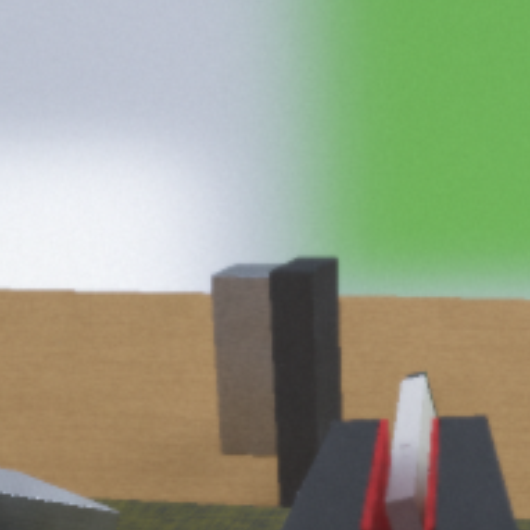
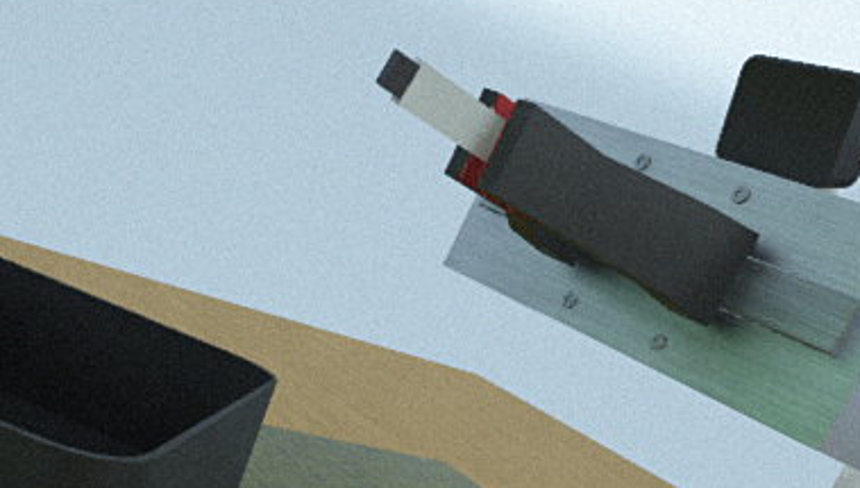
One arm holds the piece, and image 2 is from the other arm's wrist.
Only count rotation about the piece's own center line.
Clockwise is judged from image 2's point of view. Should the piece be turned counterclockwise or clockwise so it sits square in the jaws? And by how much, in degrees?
11 degrees counterclockwise
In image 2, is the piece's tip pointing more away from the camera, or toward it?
toward
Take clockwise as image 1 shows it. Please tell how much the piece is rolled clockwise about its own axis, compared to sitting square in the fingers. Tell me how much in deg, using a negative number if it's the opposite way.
-11
